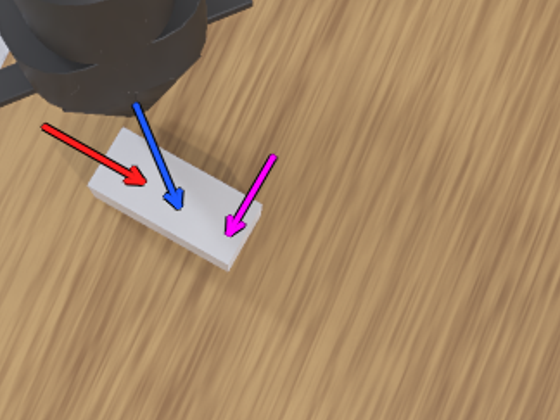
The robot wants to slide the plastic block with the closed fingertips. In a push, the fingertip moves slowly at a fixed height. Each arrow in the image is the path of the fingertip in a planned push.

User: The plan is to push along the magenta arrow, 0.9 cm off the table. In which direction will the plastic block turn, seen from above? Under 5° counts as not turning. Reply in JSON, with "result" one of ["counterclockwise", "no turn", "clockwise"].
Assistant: {"result": "clockwise"}
